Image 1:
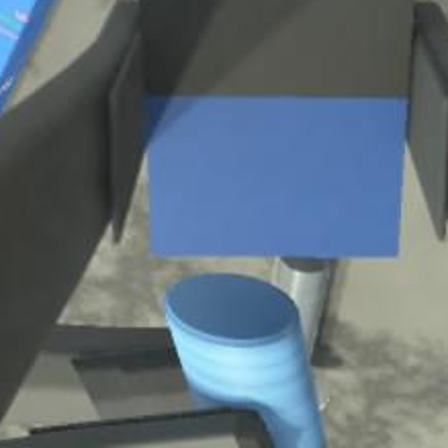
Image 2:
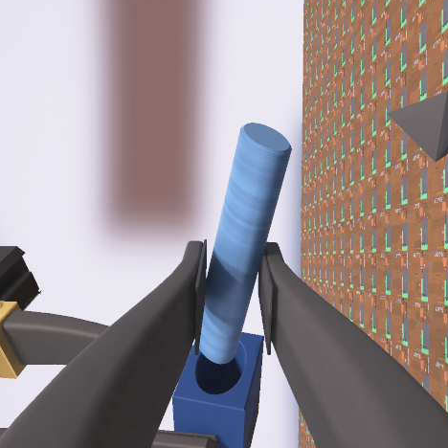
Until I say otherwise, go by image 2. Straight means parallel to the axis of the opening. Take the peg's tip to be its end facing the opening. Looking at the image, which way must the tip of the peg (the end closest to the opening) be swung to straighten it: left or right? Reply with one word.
right

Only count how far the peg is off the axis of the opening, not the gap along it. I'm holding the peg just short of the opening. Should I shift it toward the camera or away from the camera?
I should shift it away from the camera.

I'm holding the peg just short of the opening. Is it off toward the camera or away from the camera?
It's off toward the camera.

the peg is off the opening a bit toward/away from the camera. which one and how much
toward, 6.0 mm

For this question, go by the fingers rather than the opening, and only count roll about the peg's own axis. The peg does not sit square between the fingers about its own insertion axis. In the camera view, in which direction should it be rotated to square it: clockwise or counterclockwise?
Clockwise

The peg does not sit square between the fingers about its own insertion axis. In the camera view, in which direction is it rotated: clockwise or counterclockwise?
Counterclockwise

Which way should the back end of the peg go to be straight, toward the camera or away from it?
Toward the camera, by 6.3°.

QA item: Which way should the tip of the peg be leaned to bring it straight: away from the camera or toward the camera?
The tip should be leaned 6.3° away from the camera.

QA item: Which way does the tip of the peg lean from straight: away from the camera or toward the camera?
The tip leans 6.3° toward the camera.

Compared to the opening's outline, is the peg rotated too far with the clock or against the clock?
against

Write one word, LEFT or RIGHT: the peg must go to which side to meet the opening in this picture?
RIGHT
